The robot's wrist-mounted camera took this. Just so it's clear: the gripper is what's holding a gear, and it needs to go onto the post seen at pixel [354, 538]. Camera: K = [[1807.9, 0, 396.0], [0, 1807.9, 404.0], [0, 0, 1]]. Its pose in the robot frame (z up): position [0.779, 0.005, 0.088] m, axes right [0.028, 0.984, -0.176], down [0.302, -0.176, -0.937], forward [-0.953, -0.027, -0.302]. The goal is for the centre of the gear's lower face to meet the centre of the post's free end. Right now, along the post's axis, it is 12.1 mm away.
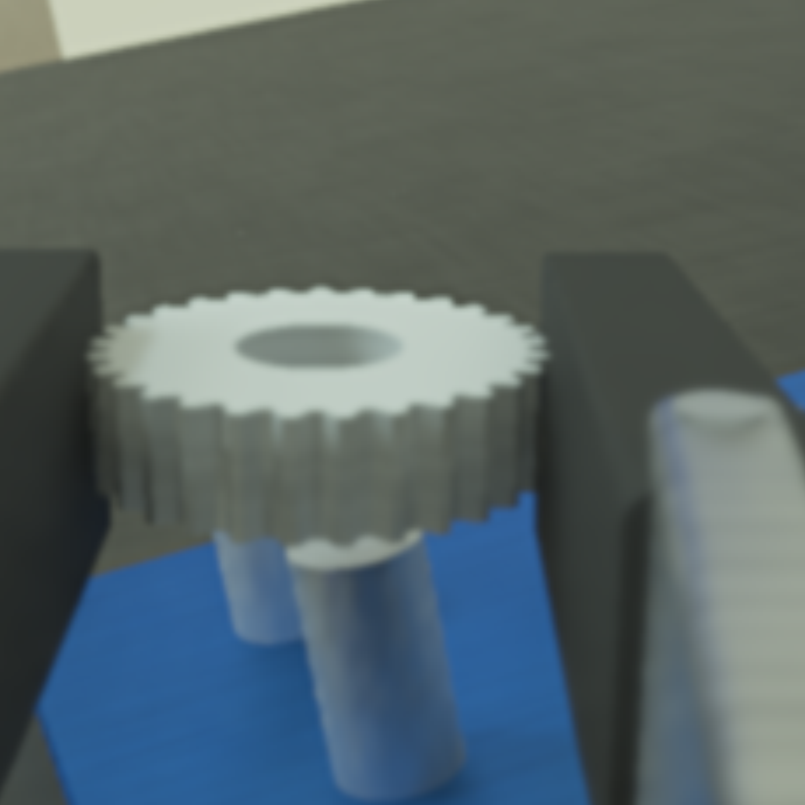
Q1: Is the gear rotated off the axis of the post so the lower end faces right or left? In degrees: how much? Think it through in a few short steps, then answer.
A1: Lower end at (320, 463)
10 mm back along its center line: (319, 335)
If it were straight, that would be at (294, 337)
The difference has a component of 24.6 px right
At about 13.54 px/mm, that's 24.6 / 13.54 = 1.8 mm
Its back end leans asin(1.8 / 10) = 10° that way, so its lower end points left
=> 10° left

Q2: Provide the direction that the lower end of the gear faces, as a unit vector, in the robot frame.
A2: [0.00, -0.18, -0.98]

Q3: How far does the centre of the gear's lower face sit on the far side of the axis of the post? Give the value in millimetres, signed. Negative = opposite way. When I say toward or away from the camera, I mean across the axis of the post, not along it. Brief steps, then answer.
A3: Lower end at (320, 463), post at (354, 538)
Gap along the axis ≈ 12.1 mm
Pushed straight on, it lands at (349, 607)
Its miss has a component of 66.2 px to the near side
Scale that way ≈ 4.73 px/mm
Offset = 66.2 / 4.73 = 14.0 mm
=> -14.0

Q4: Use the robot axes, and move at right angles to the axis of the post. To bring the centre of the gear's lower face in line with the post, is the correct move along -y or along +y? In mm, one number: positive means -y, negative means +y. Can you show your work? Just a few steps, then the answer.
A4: Move right ≈ 1.5 mm, along [-0.07, 1.00, 0.00]
Move to the far side ≈ 14.0 mm, along [-1.00, -0.07, 0.00]
y: 1.5 × 1.0 + 14.0 × -0.07 = 0.5 mm
=> -0.5

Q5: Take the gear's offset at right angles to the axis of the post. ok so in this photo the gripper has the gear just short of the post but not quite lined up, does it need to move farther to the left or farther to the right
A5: farther to the right

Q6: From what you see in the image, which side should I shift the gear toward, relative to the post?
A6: The right

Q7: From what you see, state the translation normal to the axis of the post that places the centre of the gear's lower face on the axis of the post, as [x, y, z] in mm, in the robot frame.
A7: [-14.1, 0.5, 0.0]

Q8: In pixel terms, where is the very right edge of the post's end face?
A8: (422, 525)

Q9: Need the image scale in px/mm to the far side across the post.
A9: 4.3

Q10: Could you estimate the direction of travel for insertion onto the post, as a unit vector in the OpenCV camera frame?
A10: [0.18, 0.94, 0.30]

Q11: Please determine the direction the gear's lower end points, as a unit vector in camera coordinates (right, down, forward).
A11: [-0.01, 0.95, 0.31]
